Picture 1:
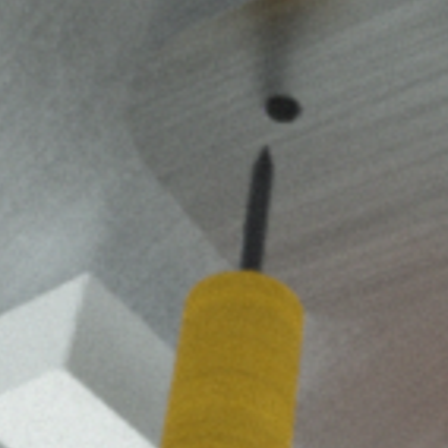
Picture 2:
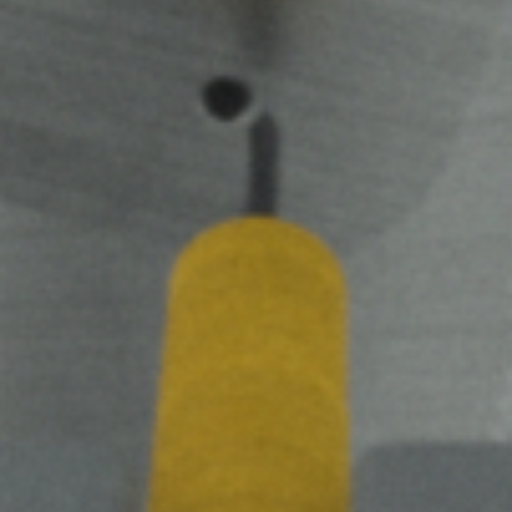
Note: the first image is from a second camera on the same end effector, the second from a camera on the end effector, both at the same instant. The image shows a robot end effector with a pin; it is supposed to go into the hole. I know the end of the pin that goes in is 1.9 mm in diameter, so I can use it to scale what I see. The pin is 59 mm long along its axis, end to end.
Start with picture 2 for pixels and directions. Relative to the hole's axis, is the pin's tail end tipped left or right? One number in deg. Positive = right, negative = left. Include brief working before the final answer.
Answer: Tip at (266, 110)
30 mm back along its center line: (252, 423)
If it were straight, that would be at (252, 423)
The difference has a component of 0.0 px left
At about 21.96 px/mm, that's 0.0 / 21.96 = 0.0 mm
Its tail end leans asin(0.0 / 30) = 0° that way
Answer: 0
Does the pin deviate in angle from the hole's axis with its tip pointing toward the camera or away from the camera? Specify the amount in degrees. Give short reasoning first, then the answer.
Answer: If it were straight, the pin would be seen about 28° from end-on
It's seen about 28° from end-on
Its tail end leans 28 - 28 = 0°
Answer: 0 deg
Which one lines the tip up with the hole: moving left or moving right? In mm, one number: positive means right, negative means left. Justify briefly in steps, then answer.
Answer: Tip at (266, 110), hole at (226, 101)
Gap along the axis ≈ 2.2 mm
Pushed straight in, it lands at (266, 92)
Its miss has a component of 40.2 px right
Scale that way ≈ 17.27 px/mm
Offset = 40.2 / 17.27 = 2.3 mm
Answer: -2.3
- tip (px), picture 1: (266, 146)
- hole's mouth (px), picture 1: (282, 111)
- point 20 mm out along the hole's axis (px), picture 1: (261, 282)
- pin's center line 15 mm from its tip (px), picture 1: (249, 274)
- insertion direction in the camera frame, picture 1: [0.14, -0.79, 0.59]
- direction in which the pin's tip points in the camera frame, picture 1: [0.14, -0.79, 0.59]
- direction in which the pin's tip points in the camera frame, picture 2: [0.02, -0.48, 0.88]
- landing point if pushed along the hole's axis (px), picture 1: (268, 130)
